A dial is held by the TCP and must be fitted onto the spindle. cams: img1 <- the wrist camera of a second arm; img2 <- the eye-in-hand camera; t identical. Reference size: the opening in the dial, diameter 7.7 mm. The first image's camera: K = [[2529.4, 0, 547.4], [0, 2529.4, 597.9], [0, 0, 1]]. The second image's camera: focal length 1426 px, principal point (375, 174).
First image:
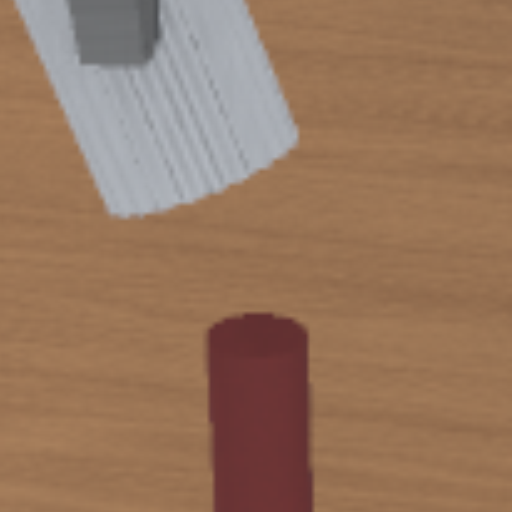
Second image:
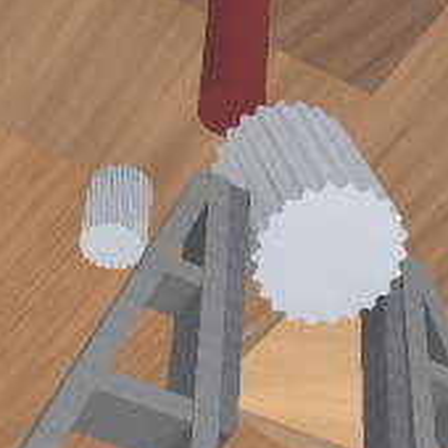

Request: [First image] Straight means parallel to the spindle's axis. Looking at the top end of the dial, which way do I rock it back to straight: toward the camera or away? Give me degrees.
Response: Toward the camera, 9°
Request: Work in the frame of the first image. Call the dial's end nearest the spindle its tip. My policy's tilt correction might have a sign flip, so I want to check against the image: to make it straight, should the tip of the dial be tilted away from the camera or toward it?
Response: The tip should be tilted away from the camera.
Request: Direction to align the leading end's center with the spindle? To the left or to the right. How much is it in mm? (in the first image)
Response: 3.3 mm right
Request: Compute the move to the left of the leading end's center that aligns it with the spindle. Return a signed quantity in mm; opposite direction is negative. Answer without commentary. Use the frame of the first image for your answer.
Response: -3.3
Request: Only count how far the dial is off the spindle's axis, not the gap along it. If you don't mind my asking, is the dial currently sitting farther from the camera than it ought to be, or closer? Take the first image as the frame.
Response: farther
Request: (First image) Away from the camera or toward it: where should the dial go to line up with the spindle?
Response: Toward it
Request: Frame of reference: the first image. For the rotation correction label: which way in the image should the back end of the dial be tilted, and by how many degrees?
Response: Right, 20°
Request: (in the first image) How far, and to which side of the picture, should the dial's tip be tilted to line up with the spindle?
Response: 20° to the left
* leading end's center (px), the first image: (203, 173)
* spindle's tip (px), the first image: (256, 335)
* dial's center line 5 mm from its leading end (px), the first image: (176, 108)
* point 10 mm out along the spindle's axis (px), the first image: (251, 207)
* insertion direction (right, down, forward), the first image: [-0.02, 0.85, 0.52]
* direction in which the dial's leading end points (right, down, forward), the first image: [0.33, 0.85, 0.41]
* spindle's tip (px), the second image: (231, 111)
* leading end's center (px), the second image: (282, 166)
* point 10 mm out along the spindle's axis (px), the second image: (226, 172)
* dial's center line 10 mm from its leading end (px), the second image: (305, 209)
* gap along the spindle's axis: 10.6 mm
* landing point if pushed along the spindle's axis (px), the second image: (284, 101)
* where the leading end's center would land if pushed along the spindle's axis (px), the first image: (210, 307)
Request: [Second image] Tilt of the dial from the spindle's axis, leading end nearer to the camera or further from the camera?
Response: further
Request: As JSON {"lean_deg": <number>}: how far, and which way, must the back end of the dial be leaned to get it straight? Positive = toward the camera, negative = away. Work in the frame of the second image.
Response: {"lean_deg": -17}
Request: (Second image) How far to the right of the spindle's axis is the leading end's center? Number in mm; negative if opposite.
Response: 5.7
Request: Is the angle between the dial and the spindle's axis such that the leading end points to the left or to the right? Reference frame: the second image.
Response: left
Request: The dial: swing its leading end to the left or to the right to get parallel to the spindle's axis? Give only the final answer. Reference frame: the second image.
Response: right
